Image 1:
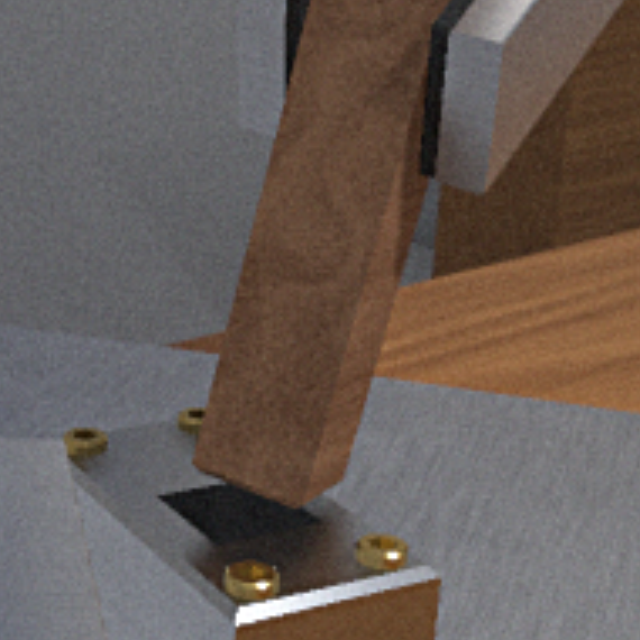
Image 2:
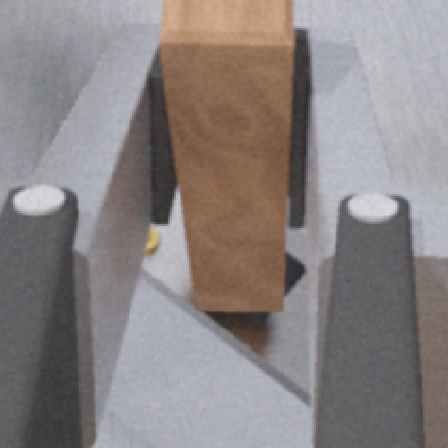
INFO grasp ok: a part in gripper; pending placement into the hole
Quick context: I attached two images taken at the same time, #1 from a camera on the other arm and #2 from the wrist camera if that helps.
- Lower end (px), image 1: (266, 479)
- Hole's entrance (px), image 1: (238, 509)
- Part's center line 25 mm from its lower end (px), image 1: (313, 307)
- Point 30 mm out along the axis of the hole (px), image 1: (248, 303)
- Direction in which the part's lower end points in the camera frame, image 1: [-0.20, 0.93, 0.31]
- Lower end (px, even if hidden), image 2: (241, 272)
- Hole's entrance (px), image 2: (252, 271)
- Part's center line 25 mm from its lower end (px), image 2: (238, 212)
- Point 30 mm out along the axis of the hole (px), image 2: (276, 176)
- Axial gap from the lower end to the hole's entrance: 4 mm
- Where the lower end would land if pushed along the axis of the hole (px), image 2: (238, 283)
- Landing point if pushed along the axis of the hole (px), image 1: (265, 504)

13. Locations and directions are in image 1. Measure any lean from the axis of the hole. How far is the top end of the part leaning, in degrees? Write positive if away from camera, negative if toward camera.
+6°

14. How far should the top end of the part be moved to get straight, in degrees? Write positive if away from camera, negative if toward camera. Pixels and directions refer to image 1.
-6°

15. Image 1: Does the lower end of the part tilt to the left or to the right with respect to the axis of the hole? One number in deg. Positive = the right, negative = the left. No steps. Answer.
-11

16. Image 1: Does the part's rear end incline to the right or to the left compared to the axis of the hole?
Right

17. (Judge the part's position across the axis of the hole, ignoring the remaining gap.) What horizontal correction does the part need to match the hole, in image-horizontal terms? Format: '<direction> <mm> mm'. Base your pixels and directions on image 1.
left 4 mm

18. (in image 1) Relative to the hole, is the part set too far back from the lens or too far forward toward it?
Too far back from the lens, 2 mm.

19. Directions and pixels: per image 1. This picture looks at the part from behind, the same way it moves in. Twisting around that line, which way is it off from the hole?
Counterclockwise.

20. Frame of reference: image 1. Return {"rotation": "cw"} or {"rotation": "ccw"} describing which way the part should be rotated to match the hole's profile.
{"rotation": "cw"}

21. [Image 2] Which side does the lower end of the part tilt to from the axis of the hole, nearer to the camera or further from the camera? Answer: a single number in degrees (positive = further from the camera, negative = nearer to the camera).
11

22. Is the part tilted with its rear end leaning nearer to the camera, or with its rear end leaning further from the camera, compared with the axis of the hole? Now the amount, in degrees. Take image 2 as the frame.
11° nearer
